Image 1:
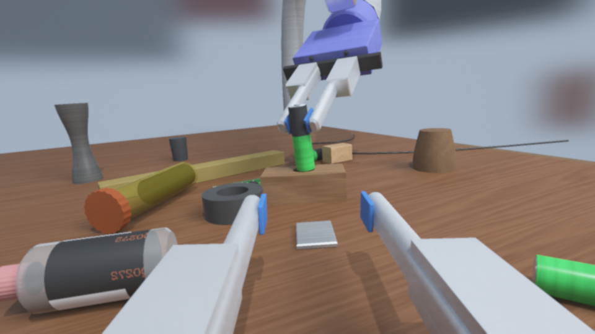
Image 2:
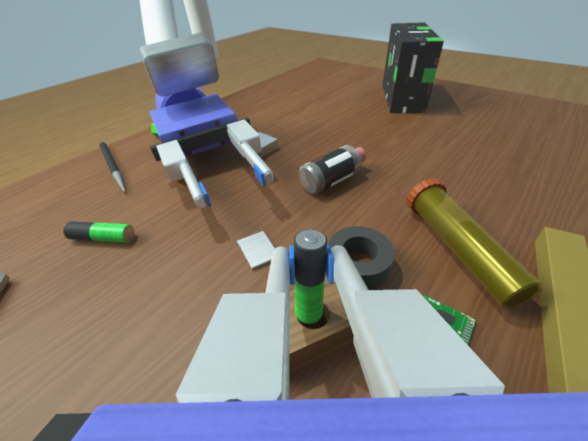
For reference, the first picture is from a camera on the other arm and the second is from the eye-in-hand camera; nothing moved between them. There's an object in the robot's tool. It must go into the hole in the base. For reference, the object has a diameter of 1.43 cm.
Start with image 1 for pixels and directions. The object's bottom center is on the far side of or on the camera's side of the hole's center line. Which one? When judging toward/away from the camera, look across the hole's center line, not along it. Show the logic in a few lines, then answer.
Image 1: bottom at [305, 168], hole at [303, 169]
Image 2: bottom at [308, 312], hole at [313, 313]
Let g be the gap along the axis, d the offset away from image 1's camera, and s the offset to the right in image 1
s ≈ 1.9 mm
In image 1 it looks 0.5 mm out along the axis: 0.97 g + 0.23 d = 0.5
In image 2 it looks 0.7 mm out along the axis: 0.51 g - 0.76 d - 0.41 s = 0.7
Solving: g = 0.8 mm, d = -1.4 mm
=> camera's side
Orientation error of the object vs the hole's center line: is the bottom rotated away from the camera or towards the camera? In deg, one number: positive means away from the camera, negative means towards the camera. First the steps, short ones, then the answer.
If it were straight, the object would be seen about 77° from end-on
It's seen about 72° from end-on
Its top leans 77 - 72 = 5° towards the camera, so its bottom points away from the camera
=> 5
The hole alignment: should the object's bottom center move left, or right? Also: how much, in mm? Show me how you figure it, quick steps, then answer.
Bottom at [305, 168], hole at [303, 169]
Gap along the axis ≈ 0.8 mm
Pushed straight in, it lands at [305, 169]
Its miss has a component of 2.4 px right
Scale that way ≈ 1.26 px/mm
Offset = 2.4 / 1.26 = 1.9 mm
=> left, 1.9 mm
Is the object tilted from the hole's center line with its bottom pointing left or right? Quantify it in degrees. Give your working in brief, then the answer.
Bottom at [305, 168]
50 mm back along its center line: [297, 105]
If it were straight, that would be at [301, 104]
The difference has a component of 4.8 px left
At about 1.33 px/mm, that's 4.8 / 1.33 = 3.6 mm
Its top leans asin(3.6 / 50) = 4° that way, so its bottom points right
=> right, 4 deg
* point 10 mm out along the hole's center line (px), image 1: [302, 157]
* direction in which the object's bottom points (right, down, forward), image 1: [0.14, 0.95, 0.30]
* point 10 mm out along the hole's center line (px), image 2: [313, 303]
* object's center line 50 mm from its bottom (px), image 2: [310, 239]
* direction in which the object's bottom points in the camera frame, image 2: [0.01, 0.80, 0.60]
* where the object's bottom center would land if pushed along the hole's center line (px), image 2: [308, 312]
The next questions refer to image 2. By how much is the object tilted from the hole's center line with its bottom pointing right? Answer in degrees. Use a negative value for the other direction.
-2
